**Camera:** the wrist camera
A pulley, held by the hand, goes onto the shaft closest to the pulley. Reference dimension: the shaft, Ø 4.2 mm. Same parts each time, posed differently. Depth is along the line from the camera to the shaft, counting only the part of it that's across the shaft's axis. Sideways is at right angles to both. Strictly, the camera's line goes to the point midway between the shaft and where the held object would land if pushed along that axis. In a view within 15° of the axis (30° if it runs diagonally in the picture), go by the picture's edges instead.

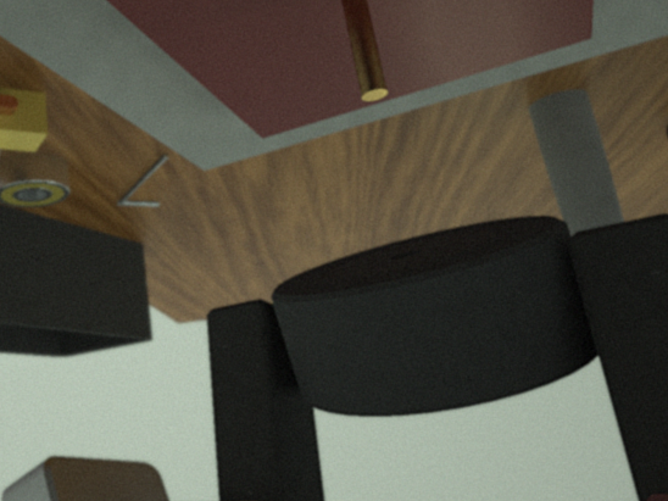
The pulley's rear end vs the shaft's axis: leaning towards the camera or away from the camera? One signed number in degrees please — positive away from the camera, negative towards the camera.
20
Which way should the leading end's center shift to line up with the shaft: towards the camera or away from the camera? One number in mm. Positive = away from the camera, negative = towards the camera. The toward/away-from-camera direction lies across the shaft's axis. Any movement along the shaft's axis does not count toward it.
-1.7
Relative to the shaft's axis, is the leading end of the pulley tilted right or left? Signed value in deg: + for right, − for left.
-5

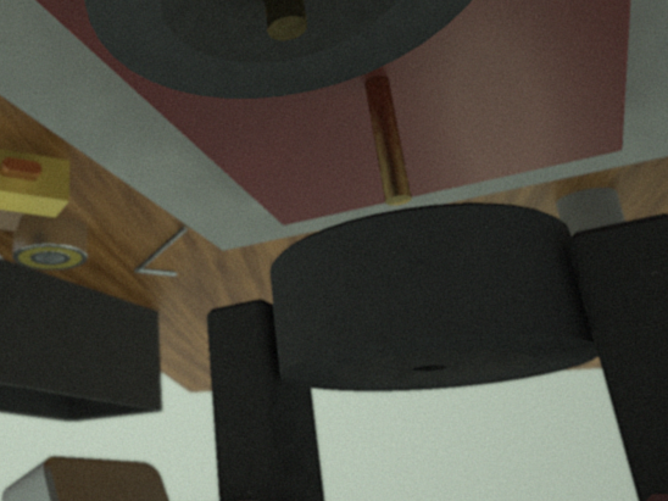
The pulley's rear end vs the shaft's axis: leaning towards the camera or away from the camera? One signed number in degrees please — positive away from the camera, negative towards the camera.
0
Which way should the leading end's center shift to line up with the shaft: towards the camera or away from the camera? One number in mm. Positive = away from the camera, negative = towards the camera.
0.0
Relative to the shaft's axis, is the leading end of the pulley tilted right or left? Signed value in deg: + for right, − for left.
0

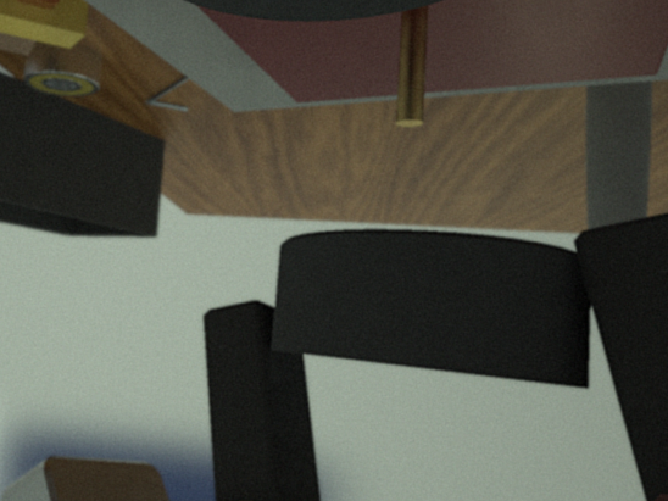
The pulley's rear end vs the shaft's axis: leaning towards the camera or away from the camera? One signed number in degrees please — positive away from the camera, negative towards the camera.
-2
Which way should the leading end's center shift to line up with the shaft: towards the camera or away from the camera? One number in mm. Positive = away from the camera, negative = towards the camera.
1.0
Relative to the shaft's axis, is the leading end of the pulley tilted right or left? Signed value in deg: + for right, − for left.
1

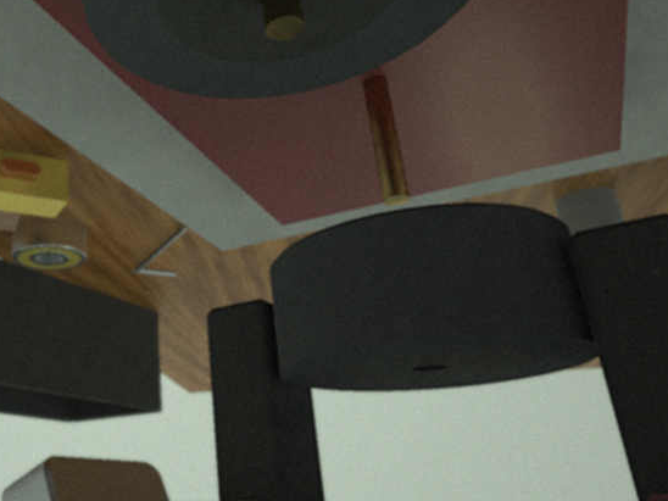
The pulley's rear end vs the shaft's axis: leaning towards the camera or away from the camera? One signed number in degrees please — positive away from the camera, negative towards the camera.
0
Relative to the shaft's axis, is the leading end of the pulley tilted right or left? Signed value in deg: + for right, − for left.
0

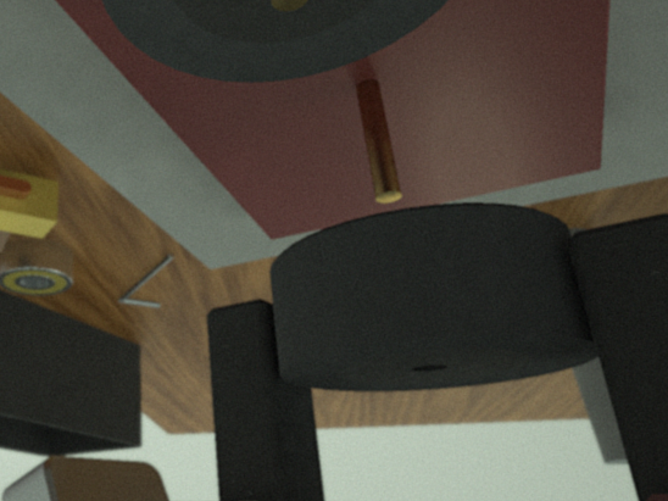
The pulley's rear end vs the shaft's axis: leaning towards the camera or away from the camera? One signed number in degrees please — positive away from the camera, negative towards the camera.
4
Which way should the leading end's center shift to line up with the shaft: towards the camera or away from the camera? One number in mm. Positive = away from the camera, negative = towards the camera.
0.9
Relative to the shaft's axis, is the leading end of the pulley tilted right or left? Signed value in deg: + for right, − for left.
1

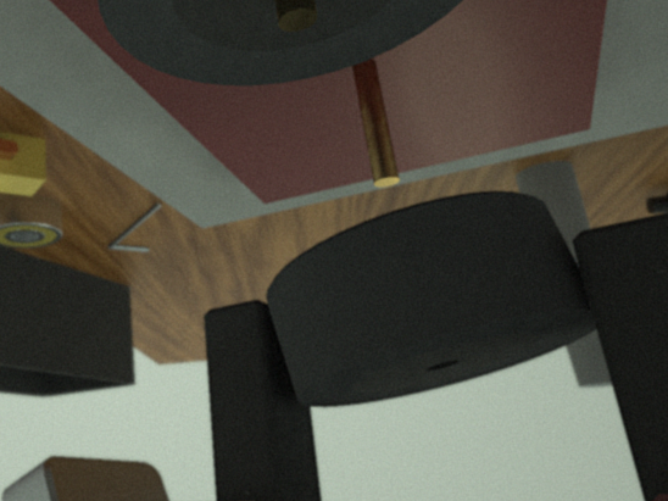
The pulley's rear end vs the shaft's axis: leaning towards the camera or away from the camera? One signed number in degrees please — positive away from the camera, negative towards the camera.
-3
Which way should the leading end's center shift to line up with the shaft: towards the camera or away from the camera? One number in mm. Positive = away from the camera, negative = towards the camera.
2.1
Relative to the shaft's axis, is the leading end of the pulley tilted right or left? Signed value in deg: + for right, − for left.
-10

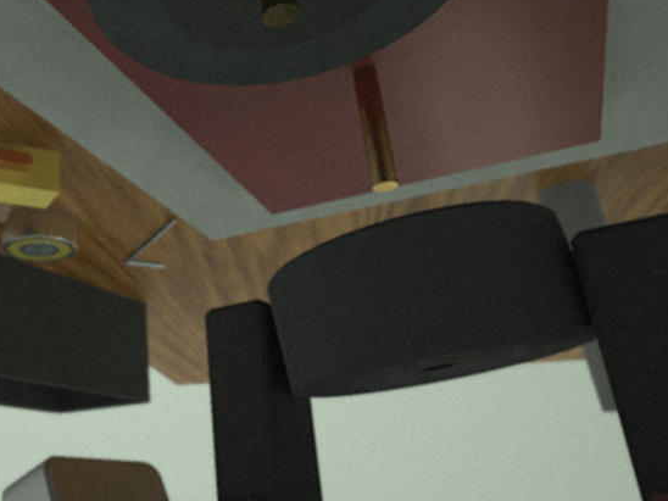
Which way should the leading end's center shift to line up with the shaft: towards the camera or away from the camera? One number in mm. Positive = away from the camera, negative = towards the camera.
2.0
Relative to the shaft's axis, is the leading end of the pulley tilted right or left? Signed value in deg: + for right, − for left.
-7

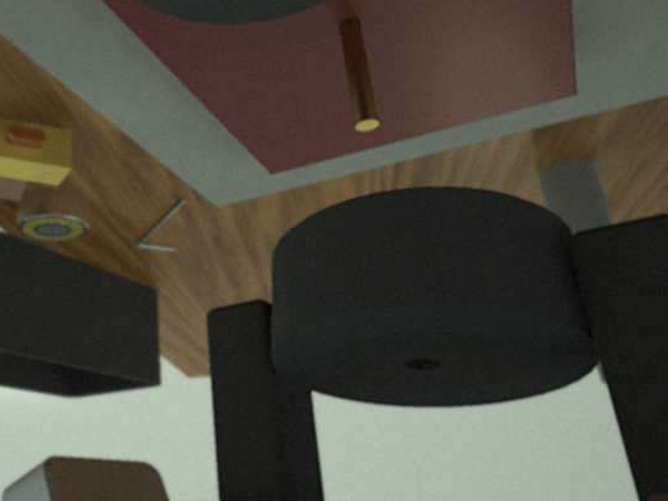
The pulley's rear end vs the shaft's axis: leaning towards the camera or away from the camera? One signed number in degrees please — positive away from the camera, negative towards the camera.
-9
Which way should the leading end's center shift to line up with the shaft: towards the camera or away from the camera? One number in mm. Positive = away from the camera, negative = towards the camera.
7.4
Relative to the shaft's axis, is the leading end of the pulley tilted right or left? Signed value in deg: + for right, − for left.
4
